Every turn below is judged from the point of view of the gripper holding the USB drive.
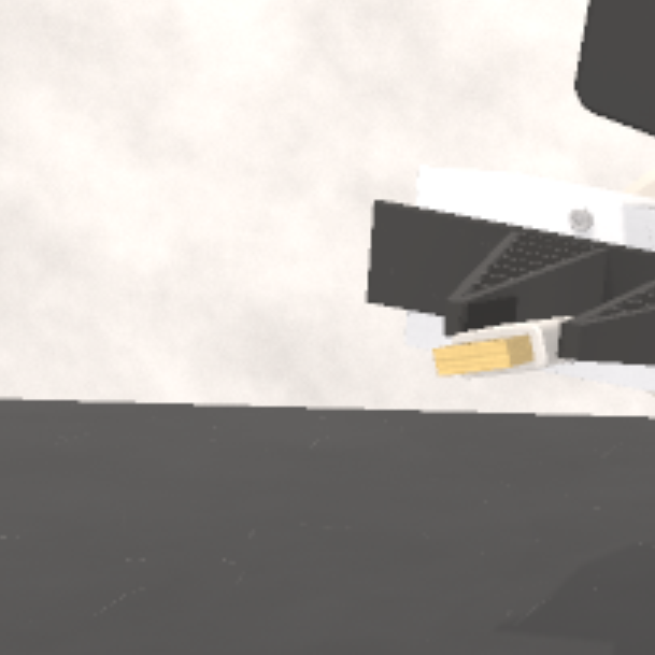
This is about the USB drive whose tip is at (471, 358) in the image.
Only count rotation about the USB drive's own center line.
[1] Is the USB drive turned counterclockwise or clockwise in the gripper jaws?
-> Clockwise
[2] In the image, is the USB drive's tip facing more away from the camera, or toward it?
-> Toward
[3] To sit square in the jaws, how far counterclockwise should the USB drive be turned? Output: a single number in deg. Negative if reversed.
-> +17.4
